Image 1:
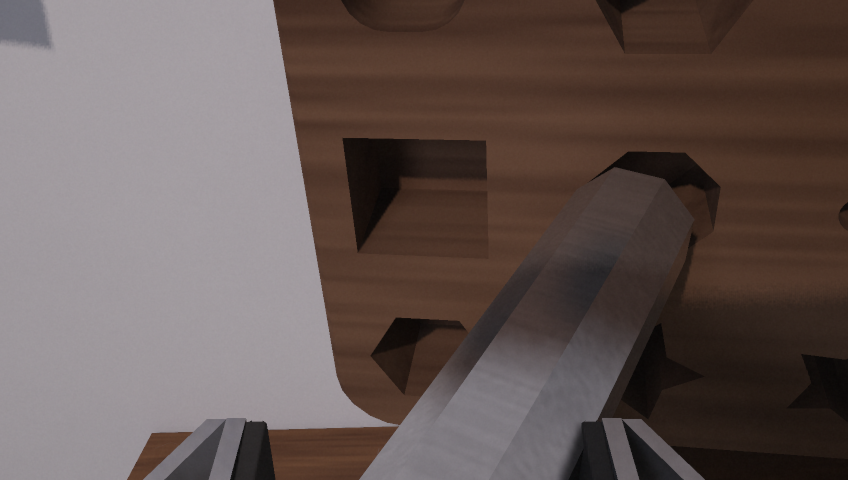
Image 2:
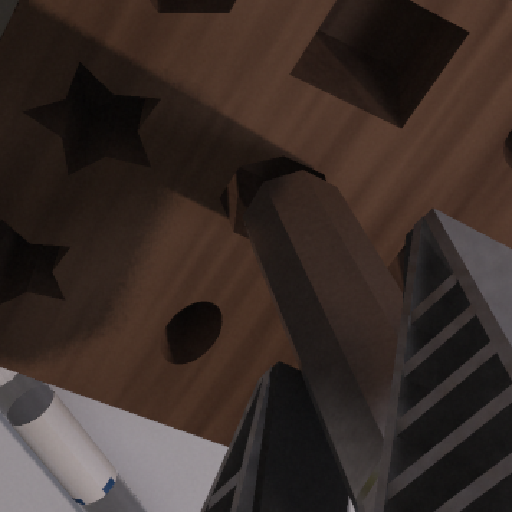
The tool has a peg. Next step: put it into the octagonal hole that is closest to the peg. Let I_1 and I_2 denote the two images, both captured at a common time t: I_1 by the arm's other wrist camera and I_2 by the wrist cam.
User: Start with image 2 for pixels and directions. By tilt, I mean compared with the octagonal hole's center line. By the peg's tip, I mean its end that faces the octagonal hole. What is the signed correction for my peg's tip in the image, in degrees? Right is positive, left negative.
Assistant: 12°

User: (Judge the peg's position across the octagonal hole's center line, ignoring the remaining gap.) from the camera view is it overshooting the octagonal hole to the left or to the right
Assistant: to the right

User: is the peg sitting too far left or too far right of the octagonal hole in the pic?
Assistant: too far right

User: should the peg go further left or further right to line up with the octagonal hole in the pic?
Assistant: further left

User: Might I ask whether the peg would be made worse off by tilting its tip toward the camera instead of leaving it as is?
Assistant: No

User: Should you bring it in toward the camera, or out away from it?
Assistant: Out away from it

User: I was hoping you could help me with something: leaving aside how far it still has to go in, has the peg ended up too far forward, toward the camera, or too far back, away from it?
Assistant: forward
